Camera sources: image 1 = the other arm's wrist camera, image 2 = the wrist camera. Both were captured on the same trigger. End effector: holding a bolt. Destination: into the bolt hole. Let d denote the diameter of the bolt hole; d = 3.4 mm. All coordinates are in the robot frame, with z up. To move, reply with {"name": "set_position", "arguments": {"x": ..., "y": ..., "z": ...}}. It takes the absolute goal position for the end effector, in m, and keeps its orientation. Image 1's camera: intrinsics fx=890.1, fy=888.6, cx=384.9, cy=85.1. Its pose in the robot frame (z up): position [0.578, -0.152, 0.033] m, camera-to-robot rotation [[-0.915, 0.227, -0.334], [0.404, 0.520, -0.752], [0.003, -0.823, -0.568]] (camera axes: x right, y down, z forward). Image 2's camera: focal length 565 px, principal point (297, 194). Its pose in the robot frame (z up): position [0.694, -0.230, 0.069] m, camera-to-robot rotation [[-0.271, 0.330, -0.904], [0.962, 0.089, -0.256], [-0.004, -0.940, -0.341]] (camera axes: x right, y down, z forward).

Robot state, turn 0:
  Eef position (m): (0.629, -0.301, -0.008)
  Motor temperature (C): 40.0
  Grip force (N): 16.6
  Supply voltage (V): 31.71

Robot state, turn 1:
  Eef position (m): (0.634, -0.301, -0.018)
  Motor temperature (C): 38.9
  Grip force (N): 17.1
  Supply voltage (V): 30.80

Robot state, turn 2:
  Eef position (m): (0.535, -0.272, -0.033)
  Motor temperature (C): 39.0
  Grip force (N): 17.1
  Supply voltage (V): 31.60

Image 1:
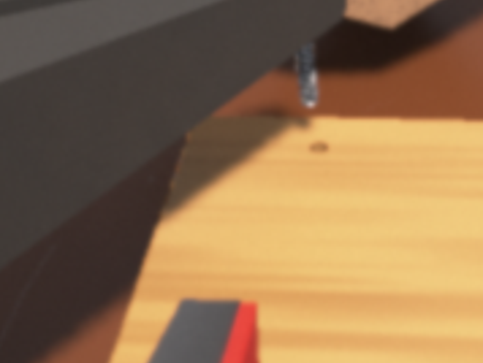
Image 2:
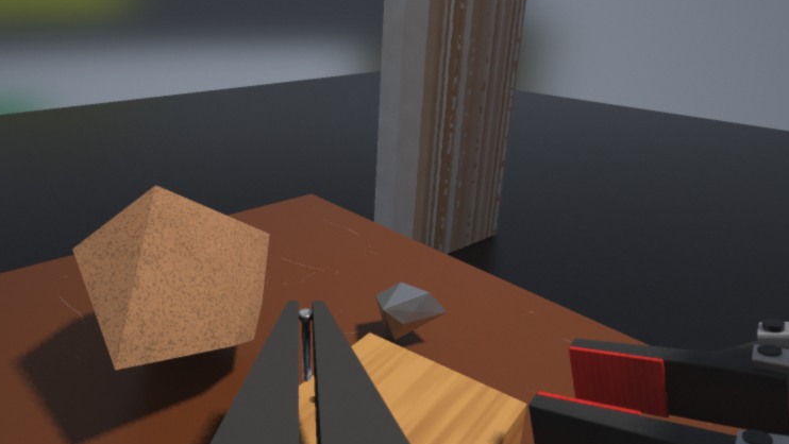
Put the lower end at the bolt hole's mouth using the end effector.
{"name": "set_position", "arguments": {"x": 0.535, "y": -0.270, "z": -0.041}}

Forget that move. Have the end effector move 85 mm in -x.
{"name": "set_position", "arguments": {"x": 0.450, "y": -0.272, "z": -0.033}}
